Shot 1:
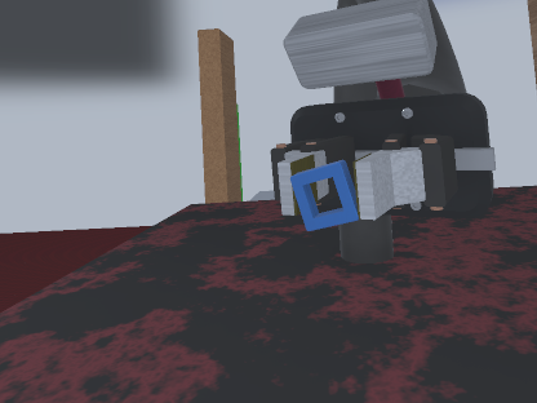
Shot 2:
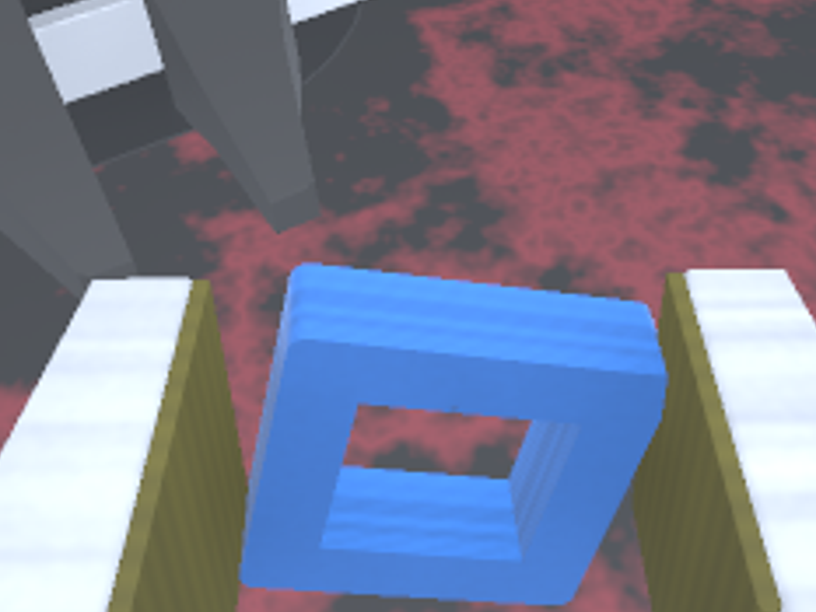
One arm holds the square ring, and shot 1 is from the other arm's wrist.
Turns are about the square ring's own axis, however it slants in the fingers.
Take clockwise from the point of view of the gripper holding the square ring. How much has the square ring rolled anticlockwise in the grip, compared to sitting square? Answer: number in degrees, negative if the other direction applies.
-14

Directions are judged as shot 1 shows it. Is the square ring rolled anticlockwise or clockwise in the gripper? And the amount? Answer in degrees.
Anticlockwise, 14°

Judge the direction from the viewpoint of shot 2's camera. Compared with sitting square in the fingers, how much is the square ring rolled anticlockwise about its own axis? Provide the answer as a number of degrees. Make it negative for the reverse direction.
-14
